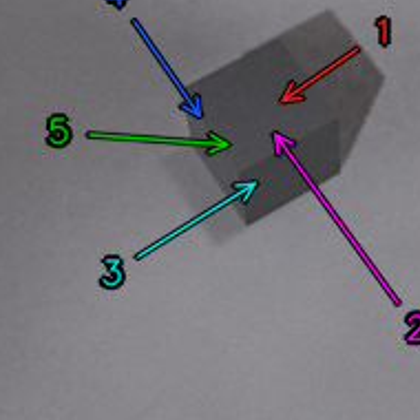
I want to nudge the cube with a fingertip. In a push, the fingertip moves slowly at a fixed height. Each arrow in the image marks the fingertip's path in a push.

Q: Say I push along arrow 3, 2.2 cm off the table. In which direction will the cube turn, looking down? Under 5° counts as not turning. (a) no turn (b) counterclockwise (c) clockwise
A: b

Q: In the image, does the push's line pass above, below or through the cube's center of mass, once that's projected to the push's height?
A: Below it

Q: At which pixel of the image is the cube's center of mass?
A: (262, 132)

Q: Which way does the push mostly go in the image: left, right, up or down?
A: right
